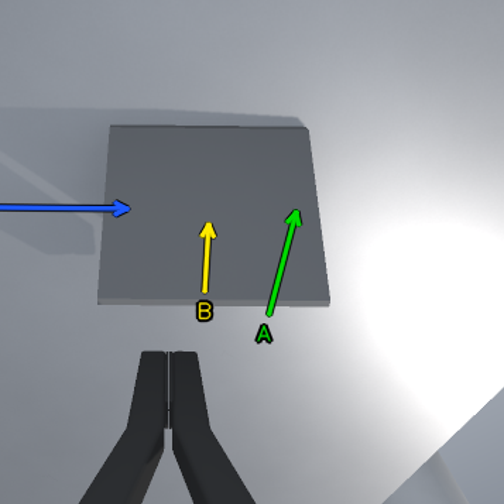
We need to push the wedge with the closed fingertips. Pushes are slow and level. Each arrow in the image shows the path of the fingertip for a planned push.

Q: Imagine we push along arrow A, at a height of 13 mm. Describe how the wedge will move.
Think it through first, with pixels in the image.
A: The push goes from [269, 314] to [296, 212].
In the image, it goes mostly up.
The center of mass is at [208, 214].
The push's line passes right of the center of mass.
Pushing up, right of the center of mass, turns it counterclockwise.
Answer: It slides, and turns counterclockwise by about 30° (seen from above).
